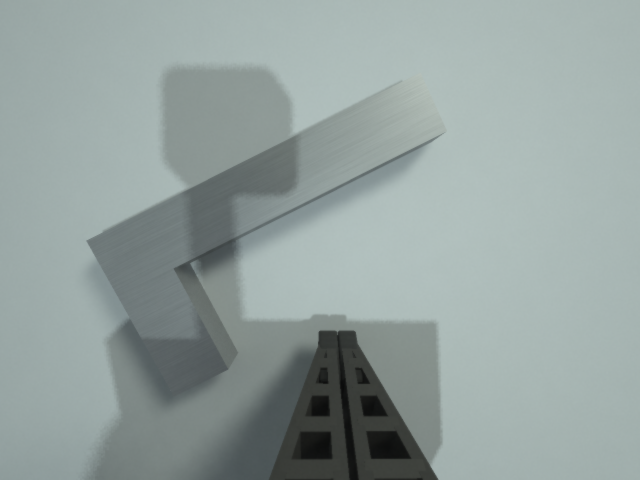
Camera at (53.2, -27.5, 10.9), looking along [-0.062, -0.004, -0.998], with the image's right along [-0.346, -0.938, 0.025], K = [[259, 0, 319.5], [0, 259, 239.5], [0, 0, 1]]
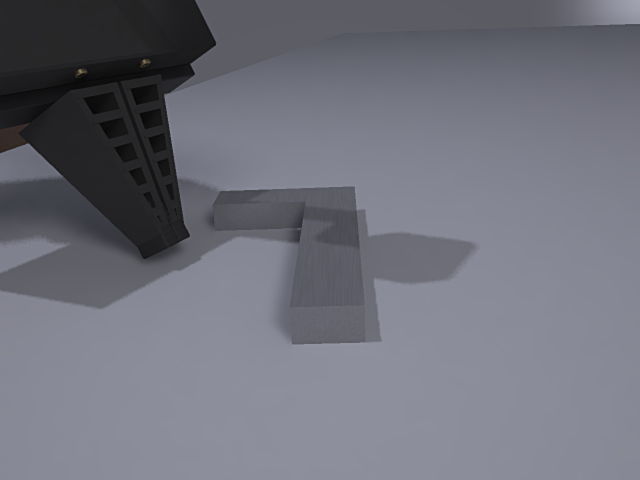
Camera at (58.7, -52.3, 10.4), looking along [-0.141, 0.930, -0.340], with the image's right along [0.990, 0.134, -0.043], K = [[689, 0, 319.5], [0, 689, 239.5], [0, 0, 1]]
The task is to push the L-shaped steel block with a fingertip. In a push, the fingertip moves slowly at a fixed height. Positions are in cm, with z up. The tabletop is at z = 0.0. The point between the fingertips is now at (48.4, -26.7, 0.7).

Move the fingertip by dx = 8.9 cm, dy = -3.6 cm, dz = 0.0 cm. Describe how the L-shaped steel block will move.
It slides, and turns counterclockwise by about 25° (seen from above).

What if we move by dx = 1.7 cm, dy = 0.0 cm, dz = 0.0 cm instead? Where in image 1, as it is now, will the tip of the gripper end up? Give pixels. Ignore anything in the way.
(321, 305)

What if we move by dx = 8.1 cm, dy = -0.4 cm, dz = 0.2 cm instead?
(273, 148)

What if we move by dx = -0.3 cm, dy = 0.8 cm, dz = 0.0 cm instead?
(318, 356)
